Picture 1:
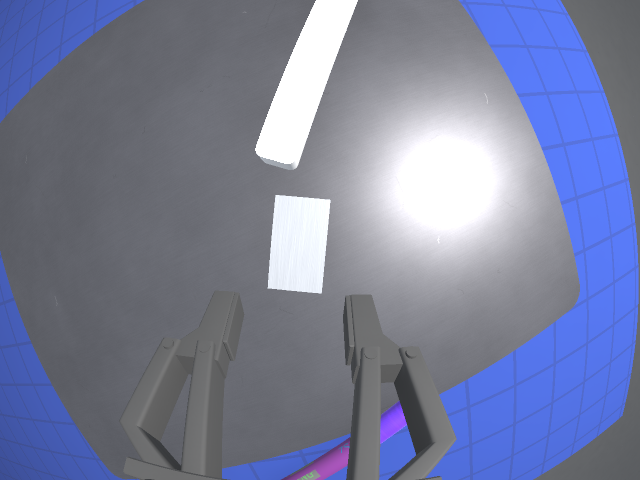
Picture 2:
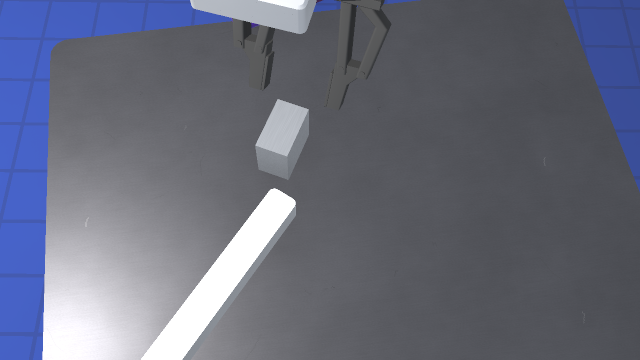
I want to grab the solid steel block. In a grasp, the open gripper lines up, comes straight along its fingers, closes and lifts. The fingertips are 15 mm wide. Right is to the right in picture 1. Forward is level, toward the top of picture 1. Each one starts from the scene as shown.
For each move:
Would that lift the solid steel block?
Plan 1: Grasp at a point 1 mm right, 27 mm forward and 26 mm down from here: Yes.
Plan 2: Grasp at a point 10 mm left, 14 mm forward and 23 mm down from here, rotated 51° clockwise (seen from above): No.
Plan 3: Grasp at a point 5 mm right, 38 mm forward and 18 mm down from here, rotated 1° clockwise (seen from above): Yes.
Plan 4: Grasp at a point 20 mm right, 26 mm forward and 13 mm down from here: No.
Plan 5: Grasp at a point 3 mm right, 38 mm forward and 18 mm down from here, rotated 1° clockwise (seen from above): Yes.
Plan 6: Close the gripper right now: No.
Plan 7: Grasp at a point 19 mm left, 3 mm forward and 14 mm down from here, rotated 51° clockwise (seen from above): No.
